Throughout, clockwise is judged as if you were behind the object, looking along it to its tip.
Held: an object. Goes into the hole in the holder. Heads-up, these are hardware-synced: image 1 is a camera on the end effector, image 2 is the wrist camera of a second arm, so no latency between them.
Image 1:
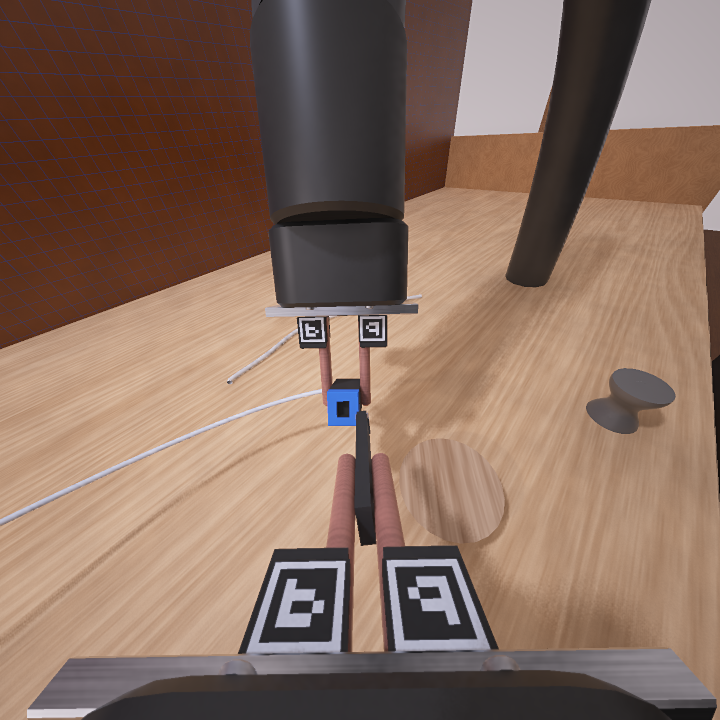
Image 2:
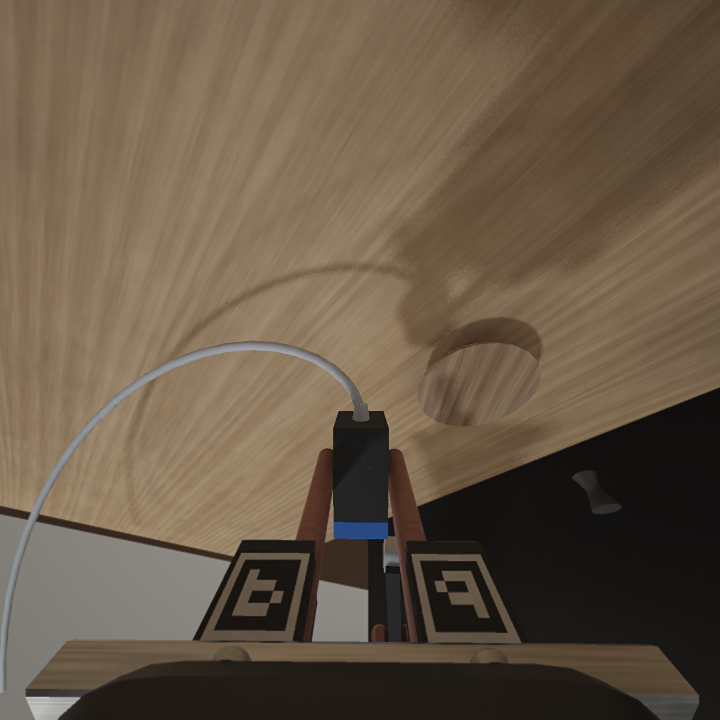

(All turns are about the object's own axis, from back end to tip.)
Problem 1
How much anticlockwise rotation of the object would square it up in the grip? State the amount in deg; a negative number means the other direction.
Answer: -6.4
